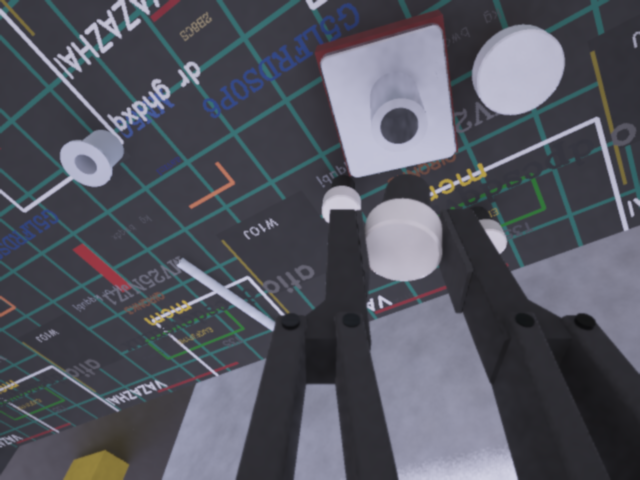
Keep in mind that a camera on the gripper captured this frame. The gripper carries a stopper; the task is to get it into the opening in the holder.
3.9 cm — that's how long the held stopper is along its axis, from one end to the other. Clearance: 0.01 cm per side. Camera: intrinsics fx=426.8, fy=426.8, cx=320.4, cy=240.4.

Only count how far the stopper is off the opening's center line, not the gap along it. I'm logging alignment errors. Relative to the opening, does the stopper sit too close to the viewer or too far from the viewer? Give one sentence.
It sits too far from the viewer.
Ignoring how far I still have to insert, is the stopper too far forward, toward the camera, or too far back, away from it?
It's too far back.
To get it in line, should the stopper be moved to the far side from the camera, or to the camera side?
To the camera side, 2.9 mm.
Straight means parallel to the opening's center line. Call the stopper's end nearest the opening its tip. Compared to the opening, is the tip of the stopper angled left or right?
Right.
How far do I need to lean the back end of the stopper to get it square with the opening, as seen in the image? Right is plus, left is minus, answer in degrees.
9°
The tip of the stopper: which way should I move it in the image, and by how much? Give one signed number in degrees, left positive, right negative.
9°
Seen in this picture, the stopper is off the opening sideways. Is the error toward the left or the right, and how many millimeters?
Toward the left, 1.5 mm
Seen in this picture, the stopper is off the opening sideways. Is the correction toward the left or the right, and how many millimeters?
Toward the right, 1.5 mm
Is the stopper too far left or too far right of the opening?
left
